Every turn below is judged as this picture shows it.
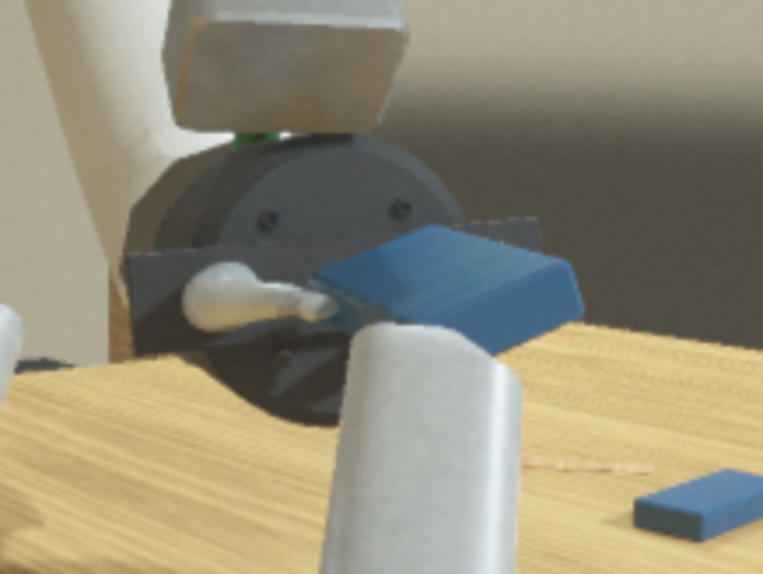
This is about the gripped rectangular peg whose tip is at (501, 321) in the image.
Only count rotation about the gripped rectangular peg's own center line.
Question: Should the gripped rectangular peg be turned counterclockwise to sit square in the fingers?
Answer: no
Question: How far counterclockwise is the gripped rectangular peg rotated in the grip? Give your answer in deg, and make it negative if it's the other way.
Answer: 16
